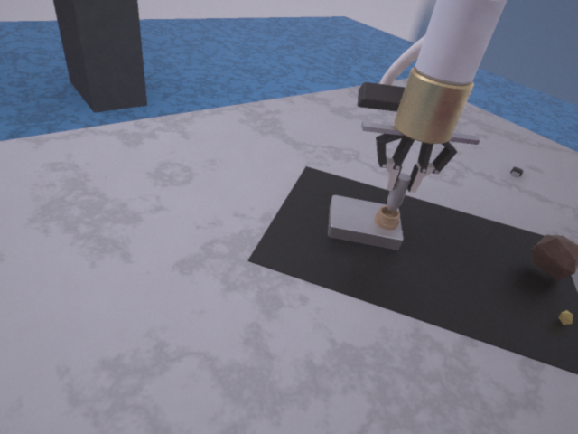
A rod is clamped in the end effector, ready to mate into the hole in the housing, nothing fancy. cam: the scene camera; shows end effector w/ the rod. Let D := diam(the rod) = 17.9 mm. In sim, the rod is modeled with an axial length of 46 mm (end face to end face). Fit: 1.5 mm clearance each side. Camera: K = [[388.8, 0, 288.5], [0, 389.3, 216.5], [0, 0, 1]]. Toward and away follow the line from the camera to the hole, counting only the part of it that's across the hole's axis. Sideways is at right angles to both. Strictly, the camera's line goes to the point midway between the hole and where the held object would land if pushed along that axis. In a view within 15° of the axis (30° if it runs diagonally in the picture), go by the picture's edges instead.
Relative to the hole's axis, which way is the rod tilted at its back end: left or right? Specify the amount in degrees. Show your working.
Tip at [391, 208]
30 mm back along its center line: [399, 188]
If it were straight, that would be at [399, 188]
The difference has a component of 0.3 px left
At about 0.86 px/mm, that's 0.3 / 0.86 = 0.3 mm
Its back end leans asin(0.3 / 30) = 1° that way, so its tip points right
Answer: left, 1°
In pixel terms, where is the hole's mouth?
[389, 212]
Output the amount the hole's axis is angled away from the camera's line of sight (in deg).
57°
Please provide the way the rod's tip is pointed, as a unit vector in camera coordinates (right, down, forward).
[-0.14, 0.80, 0.59]
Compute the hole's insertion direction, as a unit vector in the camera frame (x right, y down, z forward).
[-0.14, 0.78, 0.61]
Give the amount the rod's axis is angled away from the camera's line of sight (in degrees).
59°
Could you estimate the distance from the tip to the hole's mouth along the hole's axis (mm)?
3.7 mm
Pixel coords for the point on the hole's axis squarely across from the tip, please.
[390, 209]
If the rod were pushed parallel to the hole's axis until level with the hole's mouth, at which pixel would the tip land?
[391, 210]
